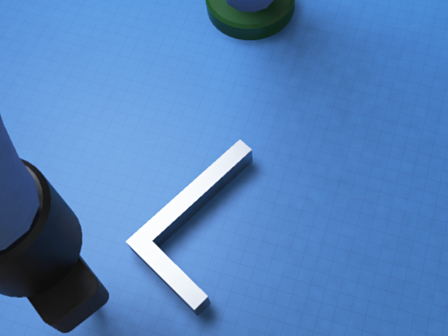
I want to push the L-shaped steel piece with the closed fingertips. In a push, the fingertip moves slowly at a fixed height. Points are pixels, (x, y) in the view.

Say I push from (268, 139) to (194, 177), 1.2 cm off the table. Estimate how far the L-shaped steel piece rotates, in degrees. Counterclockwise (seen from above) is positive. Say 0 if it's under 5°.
14
